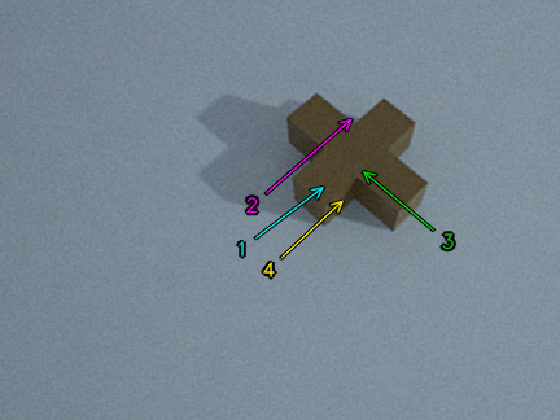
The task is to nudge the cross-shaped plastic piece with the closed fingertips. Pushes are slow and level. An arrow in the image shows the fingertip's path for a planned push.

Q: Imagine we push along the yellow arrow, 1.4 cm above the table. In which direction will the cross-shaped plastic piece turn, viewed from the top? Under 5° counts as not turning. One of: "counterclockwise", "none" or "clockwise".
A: counterclockwise
